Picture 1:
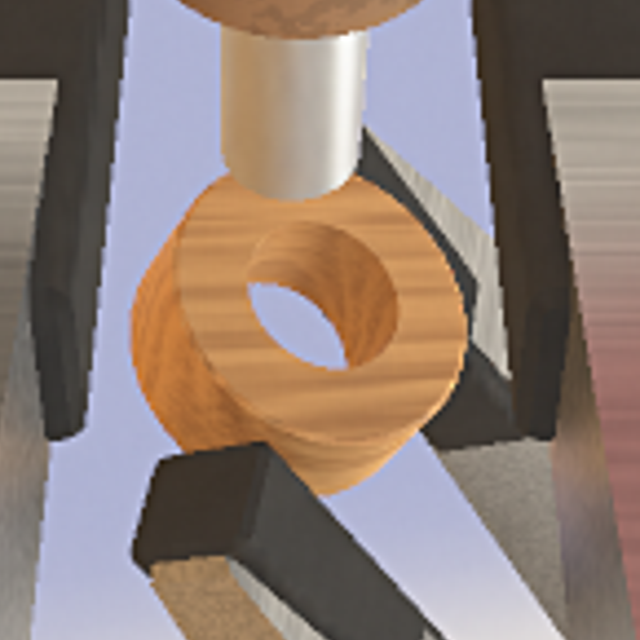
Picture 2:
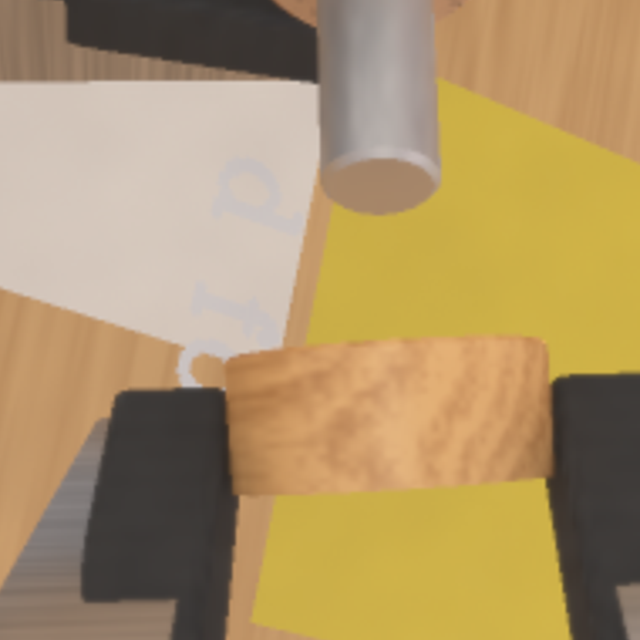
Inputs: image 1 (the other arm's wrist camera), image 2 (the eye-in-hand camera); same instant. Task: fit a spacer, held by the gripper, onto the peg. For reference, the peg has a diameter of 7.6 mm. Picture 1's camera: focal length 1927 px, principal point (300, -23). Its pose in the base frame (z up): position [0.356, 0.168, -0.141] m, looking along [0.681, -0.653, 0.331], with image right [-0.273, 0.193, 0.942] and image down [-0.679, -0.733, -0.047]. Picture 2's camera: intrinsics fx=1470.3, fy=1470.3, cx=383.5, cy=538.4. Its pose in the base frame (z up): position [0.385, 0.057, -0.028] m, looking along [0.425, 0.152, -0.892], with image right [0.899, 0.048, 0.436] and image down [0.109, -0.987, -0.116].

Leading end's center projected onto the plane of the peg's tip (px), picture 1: (331, 159)
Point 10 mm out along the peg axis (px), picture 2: (385, 333)
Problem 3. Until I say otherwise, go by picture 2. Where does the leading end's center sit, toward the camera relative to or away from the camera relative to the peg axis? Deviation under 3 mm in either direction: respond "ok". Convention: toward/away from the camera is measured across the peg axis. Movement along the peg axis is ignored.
ok
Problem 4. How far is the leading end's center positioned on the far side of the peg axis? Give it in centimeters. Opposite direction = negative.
-0.2
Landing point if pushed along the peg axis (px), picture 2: (379, 167)
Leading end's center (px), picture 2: (385, 349)
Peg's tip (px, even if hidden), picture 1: (290, 151)
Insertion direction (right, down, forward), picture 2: [-0.03, -0.95, 0.31]
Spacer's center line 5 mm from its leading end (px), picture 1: (291, 332)
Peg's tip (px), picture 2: (380, 187)
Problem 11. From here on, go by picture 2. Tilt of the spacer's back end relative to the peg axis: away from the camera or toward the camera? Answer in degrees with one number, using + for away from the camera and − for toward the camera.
22
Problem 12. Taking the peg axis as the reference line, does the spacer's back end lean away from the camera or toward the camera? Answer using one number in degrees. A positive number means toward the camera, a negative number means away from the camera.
-22
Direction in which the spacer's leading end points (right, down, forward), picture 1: [0.38, -0.59, -0.71]
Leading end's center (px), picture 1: (324, 293)
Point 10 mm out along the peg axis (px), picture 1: (286, 263)
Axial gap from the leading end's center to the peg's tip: 1.2 cm
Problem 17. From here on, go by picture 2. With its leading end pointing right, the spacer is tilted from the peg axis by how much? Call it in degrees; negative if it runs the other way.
-2
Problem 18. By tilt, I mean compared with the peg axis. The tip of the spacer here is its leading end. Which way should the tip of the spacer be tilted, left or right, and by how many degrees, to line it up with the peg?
Right, 2 degrees
